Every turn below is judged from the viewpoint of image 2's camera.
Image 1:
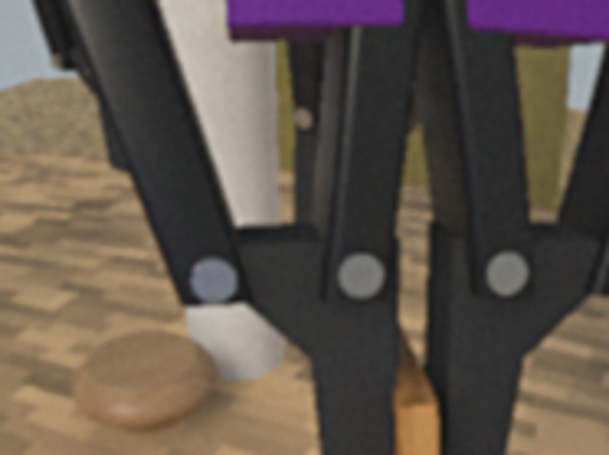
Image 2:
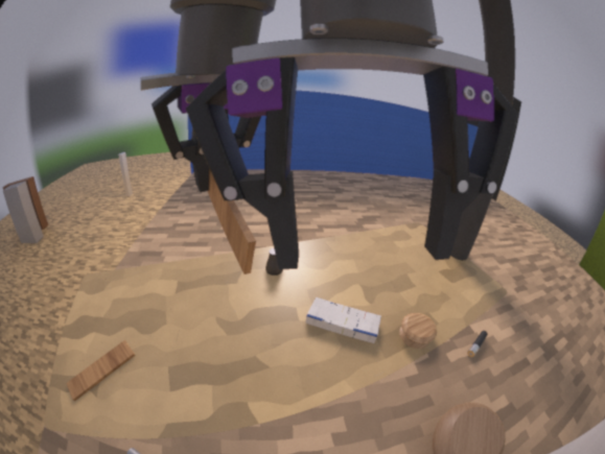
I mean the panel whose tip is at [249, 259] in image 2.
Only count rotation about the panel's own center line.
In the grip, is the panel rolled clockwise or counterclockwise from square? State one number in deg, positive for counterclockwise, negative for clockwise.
-5
